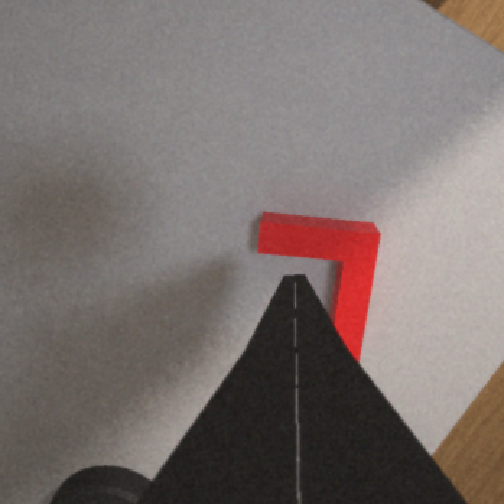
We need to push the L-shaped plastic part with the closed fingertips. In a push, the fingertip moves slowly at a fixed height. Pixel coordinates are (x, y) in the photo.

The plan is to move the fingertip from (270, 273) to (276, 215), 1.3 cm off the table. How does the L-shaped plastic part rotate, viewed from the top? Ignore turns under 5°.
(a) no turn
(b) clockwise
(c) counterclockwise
b
